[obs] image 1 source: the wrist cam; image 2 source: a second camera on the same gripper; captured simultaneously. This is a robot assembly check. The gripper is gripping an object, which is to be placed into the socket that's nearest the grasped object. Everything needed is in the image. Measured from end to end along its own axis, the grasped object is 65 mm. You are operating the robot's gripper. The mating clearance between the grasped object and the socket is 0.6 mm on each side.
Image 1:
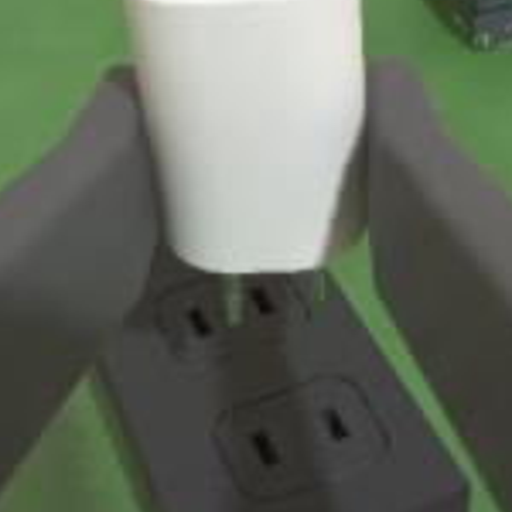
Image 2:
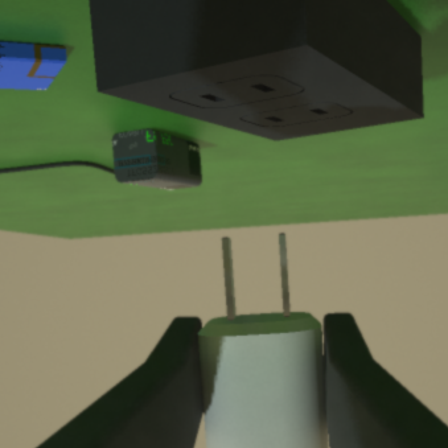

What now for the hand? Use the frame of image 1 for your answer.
Roll the object 24° counterclockwise, as seen from its back end. Move the object 1.6 mm right and 0.5 mm closer to the camera. Then push it straight in.
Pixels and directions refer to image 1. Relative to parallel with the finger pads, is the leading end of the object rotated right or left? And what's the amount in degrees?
2° right
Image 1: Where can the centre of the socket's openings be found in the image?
[299, 436]
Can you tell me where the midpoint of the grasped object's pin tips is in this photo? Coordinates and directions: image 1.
[277, 309]
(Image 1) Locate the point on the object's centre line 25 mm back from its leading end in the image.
[264, 183]
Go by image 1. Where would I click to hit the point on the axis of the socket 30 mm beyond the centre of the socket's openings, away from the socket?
[288, 316]
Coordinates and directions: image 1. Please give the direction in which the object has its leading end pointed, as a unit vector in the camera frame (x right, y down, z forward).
[0.10, 0.81, 0.58]
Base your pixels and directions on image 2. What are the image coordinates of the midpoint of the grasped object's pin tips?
[254, 235]
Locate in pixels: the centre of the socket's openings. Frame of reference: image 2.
[237, 93]
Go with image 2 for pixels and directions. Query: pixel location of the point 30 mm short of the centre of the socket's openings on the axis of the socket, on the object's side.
[246, 230]
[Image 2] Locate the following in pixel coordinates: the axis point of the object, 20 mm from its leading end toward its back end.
[259, 323]
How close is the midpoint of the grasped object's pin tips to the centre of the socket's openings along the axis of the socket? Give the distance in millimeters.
31.1 mm
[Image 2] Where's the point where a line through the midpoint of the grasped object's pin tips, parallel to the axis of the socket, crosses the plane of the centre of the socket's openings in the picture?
[244, 93]
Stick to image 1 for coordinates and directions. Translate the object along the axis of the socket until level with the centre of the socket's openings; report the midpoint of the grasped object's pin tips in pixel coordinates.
[290, 434]
